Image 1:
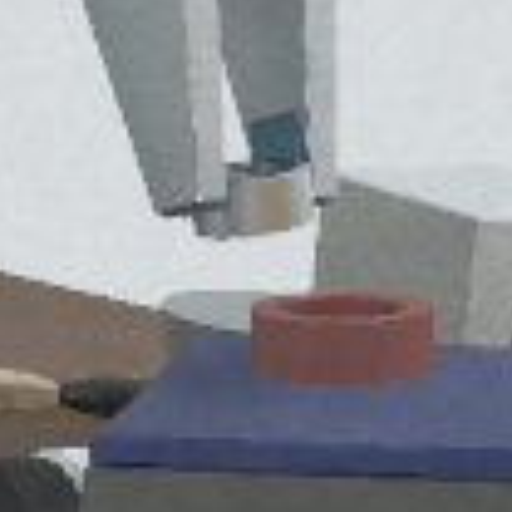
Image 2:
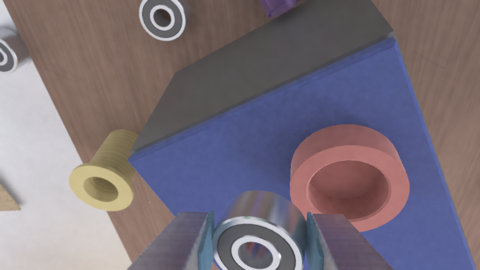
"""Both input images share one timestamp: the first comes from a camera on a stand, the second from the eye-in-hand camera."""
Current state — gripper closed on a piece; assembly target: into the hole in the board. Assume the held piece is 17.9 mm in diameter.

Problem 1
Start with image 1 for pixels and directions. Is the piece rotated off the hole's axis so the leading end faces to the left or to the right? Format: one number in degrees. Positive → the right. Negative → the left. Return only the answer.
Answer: 8

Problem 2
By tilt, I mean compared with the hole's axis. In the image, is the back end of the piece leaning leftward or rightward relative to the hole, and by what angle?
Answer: Leftward, 8°

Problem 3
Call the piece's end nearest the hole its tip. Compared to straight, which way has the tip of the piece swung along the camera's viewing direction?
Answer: Away from the camera

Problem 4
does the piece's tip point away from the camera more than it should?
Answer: yes

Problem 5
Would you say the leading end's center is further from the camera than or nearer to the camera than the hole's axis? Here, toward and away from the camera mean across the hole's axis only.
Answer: nearer

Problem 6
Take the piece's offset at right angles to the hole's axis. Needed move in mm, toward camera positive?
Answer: -13.6 mm
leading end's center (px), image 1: [254, 225]
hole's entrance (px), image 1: [341, 306]
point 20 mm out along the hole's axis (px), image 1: [341, 174]
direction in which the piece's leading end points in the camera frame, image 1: [0.14, 0.96, 0.25]
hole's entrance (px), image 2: [347, 192]
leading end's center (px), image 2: [264, 225]
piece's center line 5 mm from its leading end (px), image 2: [259, 243]
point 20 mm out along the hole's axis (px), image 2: [359, 263]
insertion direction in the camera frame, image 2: [0.15, -0.52, 0.84]
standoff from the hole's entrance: 14.5 mm
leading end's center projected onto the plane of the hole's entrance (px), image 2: [269, 181]
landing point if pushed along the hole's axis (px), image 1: [255, 322]

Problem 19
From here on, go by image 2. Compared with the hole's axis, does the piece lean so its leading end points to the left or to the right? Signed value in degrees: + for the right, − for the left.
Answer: 6

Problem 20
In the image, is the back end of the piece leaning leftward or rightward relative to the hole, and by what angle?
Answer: Leftward, 6°
